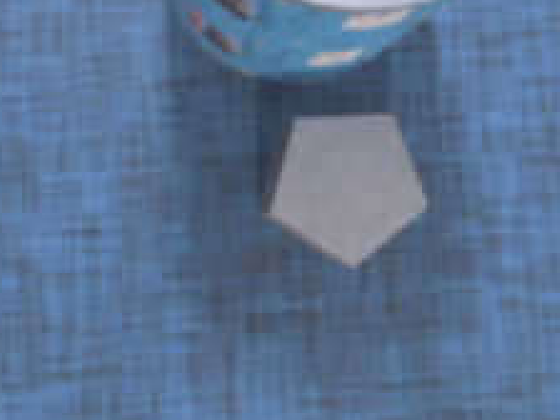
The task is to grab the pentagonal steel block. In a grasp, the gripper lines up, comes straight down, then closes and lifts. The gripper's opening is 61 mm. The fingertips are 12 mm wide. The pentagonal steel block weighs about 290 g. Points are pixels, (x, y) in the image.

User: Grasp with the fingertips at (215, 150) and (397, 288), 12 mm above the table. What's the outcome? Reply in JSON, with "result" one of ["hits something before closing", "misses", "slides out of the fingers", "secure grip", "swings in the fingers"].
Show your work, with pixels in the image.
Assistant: Way in: clear.
The fingers overlap it by 27 mm from their tips.
Width at the pads: 30 mm
Once gripped, the pads press on it about 20° from head-on.
Weight: about 290 g
Center of mass: (335, 184), 13 mm horizontally from the middle of where it's gripped
The pads can hold that.
Answer: {"result": "secure grip"}
